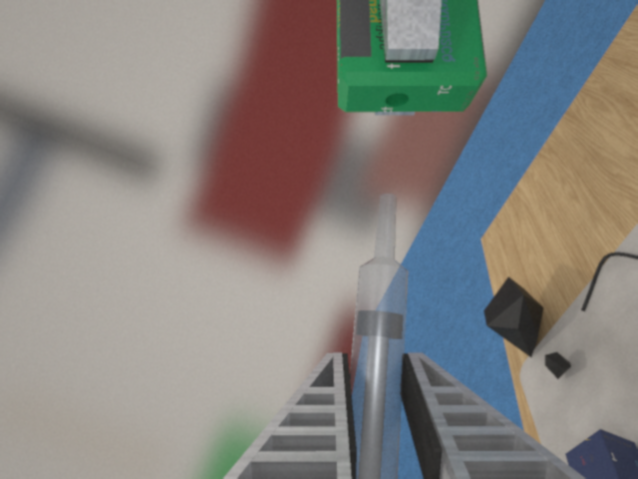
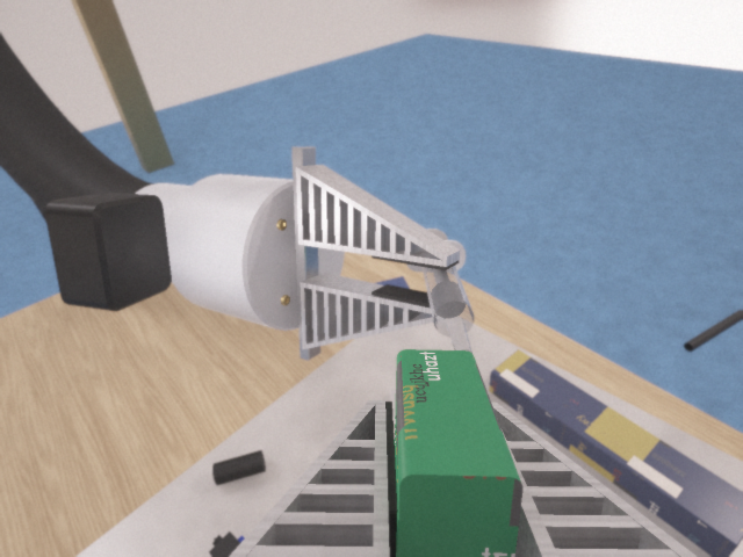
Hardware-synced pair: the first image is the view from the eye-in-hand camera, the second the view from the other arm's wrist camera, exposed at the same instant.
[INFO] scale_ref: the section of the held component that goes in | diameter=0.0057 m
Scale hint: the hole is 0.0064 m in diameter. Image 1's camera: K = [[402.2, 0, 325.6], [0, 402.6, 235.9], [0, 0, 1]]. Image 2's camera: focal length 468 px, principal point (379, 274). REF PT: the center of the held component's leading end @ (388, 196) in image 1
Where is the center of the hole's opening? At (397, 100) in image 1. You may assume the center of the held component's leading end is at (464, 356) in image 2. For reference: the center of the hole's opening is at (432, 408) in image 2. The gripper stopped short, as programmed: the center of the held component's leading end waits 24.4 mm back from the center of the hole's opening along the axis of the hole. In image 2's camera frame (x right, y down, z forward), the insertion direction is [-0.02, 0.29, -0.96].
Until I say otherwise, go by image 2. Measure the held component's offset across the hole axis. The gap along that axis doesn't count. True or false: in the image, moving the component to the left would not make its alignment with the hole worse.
True
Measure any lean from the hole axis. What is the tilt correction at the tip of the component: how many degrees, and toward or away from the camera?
6° toward the camera
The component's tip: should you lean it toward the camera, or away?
toward
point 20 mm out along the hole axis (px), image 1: (400, 166)
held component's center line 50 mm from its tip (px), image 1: (375, 378)
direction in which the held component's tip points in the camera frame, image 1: [0.11, -0.96, 0.28]
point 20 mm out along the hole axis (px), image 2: (426, 368)
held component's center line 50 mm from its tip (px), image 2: (443, 284)
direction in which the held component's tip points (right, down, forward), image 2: [-0.01, 0.39, -0.92]
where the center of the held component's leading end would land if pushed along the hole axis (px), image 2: (480, 403)
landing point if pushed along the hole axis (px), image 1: (385, 121)
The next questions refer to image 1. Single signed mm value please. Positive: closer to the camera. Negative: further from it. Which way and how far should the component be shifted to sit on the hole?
10
